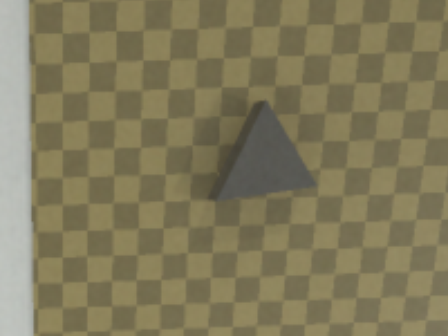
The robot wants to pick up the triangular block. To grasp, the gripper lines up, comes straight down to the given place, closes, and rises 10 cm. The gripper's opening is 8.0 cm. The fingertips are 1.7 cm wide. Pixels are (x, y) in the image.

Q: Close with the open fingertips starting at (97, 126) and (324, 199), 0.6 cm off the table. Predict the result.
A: It's held firmly, and lifts cleanly.
